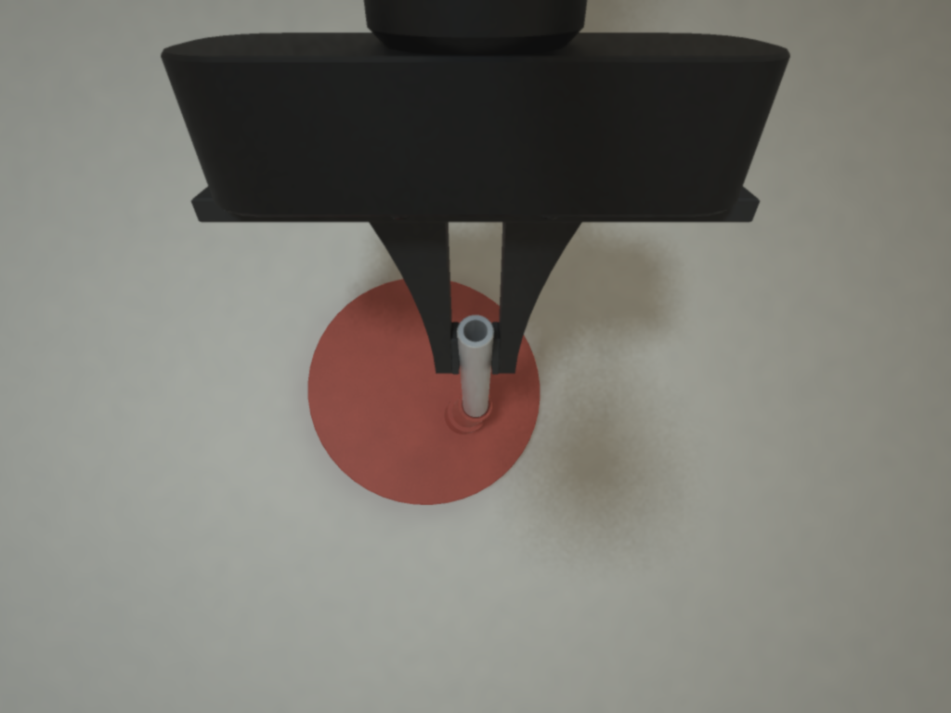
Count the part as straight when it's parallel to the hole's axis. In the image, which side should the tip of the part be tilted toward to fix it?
Left
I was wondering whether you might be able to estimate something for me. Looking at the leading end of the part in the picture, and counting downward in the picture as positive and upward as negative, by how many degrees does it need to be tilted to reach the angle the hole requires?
-7°
